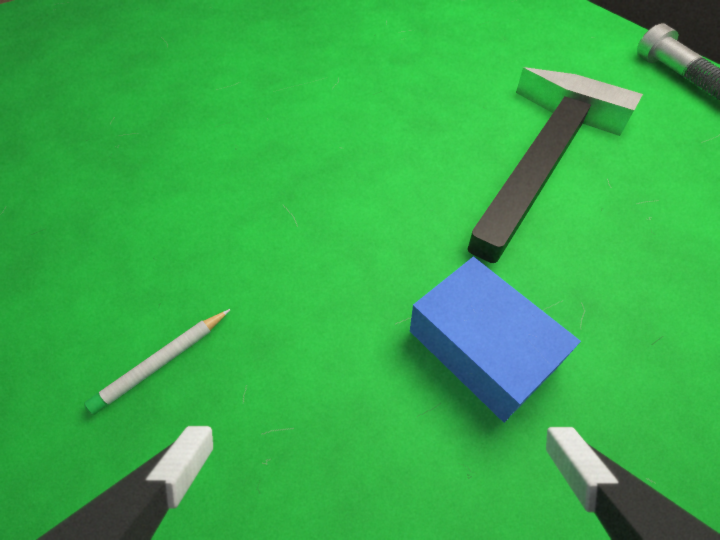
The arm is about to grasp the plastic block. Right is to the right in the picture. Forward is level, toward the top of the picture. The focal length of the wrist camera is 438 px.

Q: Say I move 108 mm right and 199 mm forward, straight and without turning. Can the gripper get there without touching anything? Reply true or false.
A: true

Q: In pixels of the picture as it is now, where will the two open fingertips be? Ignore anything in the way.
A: (489, 41) and (664, 36)

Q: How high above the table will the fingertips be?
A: 127 mm

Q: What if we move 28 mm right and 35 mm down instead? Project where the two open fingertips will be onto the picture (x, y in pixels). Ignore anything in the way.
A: (326, 463) and (596, 465)

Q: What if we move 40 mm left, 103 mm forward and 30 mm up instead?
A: (131, 115) and (386, 109)
